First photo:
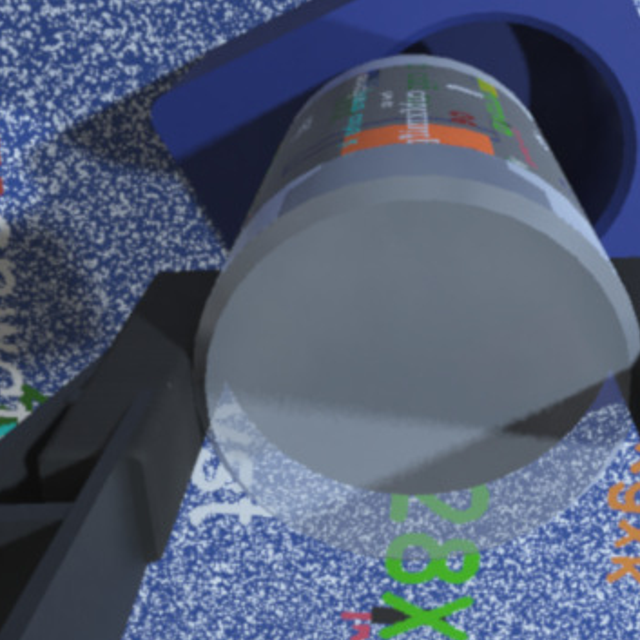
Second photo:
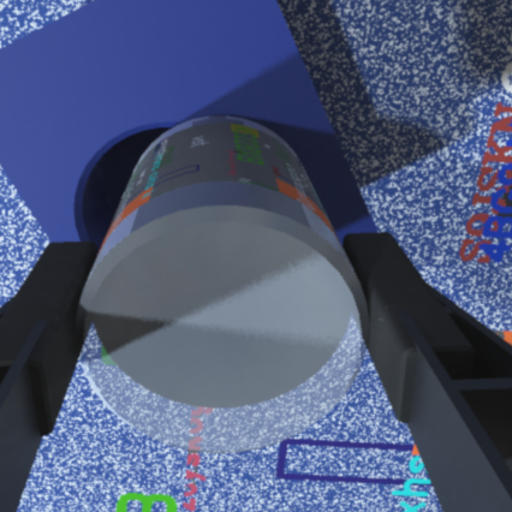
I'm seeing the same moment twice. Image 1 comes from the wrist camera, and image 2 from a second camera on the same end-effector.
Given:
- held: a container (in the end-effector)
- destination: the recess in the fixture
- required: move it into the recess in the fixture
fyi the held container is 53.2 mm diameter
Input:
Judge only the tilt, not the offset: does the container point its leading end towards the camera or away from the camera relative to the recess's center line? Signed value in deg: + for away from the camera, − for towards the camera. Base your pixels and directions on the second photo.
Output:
-1

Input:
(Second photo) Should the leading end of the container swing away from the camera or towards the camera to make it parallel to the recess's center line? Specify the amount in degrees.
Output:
Away, 1 degree

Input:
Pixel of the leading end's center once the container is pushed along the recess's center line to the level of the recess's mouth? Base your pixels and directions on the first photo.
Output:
(413, 184)

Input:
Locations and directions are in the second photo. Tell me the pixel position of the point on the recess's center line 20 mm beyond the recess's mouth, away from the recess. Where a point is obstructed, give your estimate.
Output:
(165, 248)

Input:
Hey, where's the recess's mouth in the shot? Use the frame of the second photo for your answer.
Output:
(171, 215)

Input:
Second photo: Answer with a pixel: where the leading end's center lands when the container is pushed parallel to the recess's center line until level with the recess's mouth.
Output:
(219, 199)

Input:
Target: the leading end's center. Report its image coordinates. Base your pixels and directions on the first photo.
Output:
(413, 185)

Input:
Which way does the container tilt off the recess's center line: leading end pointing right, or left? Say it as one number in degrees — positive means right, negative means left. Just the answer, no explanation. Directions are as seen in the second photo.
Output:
0

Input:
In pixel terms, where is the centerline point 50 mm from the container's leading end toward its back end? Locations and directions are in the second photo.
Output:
(222, 302)

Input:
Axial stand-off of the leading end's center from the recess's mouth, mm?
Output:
0.4 mm

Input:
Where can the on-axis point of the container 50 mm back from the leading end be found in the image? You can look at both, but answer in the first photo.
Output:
(417, 331)

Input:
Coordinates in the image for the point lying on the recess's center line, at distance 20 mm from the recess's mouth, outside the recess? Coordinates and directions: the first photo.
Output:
(500, 203)

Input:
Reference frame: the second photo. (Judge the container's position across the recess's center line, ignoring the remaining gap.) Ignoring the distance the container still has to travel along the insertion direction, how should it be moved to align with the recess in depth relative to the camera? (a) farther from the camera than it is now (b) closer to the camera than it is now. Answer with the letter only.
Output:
a

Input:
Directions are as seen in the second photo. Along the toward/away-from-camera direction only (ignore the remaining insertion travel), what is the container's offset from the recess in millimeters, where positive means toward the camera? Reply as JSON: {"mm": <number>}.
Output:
{"mm": 6.4}

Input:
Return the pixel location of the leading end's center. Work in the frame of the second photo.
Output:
(219, 200)

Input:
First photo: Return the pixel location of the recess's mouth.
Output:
(488, 160)
